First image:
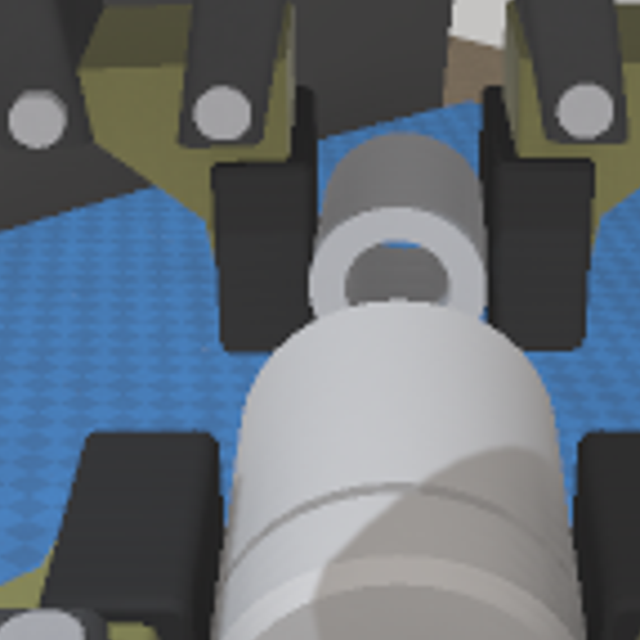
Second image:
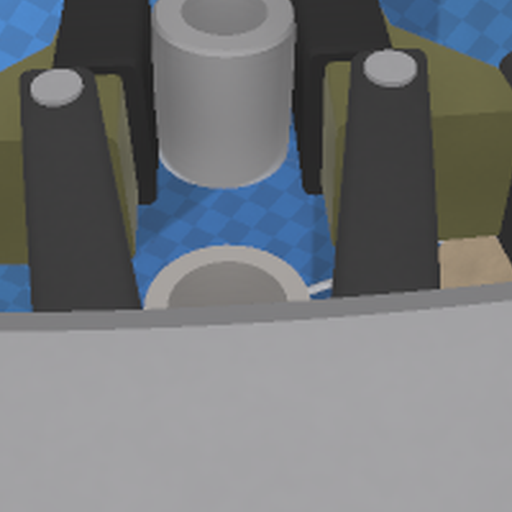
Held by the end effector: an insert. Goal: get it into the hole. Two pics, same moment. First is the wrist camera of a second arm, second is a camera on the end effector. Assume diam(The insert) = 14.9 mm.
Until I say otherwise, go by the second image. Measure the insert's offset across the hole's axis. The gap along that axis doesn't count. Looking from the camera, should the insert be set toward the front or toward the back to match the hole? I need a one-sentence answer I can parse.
It should be set toward the front.

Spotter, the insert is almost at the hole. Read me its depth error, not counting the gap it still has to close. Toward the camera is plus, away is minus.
-1.9 mm

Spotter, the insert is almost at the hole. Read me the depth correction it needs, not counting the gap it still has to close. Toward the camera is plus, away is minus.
+1.9 mm

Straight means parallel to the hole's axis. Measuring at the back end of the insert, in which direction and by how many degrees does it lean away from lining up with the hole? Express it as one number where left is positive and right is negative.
-2°

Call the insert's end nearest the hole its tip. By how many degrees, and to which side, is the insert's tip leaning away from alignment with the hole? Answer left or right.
2 degrees, left

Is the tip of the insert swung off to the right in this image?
No.
